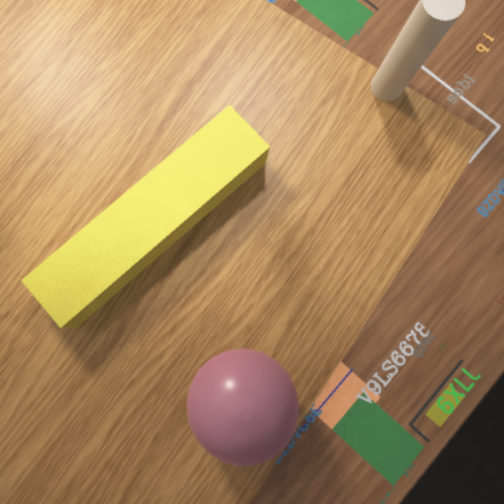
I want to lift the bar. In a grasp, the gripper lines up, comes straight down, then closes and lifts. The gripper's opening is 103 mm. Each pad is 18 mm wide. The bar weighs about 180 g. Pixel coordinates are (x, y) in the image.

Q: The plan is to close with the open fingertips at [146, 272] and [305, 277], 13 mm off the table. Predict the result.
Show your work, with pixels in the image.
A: Way in: a finger hits the bar at [141, 255].
Answer: A finger hits the bar on the way in.
